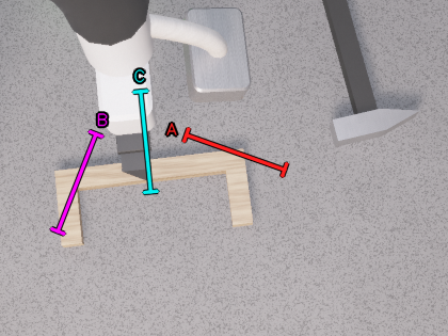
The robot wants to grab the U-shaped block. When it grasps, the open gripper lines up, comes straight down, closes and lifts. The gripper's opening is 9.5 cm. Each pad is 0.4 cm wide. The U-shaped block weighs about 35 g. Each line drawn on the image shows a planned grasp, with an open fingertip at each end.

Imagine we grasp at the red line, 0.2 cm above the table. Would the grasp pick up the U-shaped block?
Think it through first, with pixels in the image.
Open fingertips: [186, 135] and [284, 169]
Way in: clear.
The fingers overlap it by 1.0 cm from their tips.
They only catch its edge, so the first finger pushes it aside.
Answer: No
